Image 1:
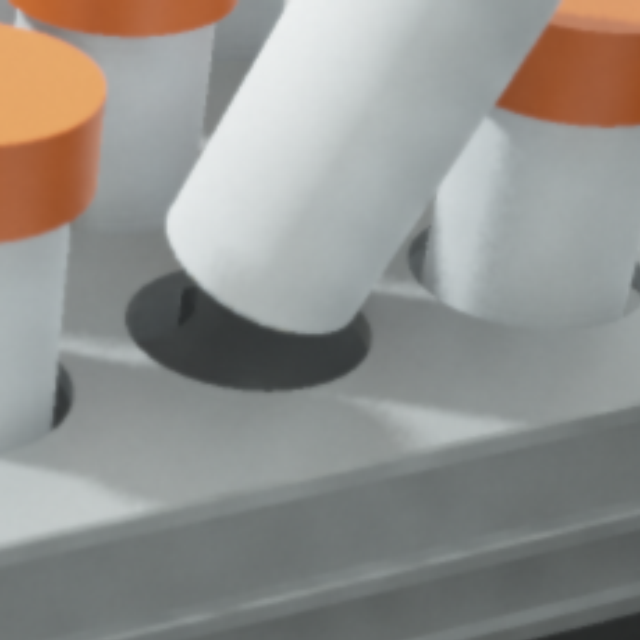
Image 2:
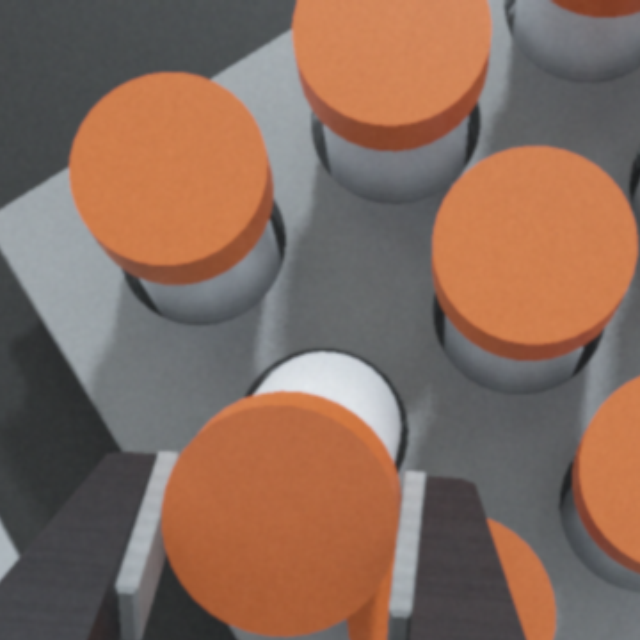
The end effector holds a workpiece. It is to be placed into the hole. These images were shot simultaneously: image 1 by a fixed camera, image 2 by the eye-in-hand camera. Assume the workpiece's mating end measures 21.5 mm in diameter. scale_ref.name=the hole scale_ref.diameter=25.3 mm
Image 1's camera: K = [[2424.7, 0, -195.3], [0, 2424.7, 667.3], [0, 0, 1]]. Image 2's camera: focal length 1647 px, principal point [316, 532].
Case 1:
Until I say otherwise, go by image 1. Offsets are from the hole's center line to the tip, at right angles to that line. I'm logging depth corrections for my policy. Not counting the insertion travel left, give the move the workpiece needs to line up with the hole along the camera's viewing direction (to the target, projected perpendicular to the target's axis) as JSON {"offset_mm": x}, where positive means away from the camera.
{"offset_mm": -1}

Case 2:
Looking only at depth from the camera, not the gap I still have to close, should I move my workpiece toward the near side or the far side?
Toward the near side.

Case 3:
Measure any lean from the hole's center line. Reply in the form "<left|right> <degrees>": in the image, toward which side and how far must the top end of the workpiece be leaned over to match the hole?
left 20.8
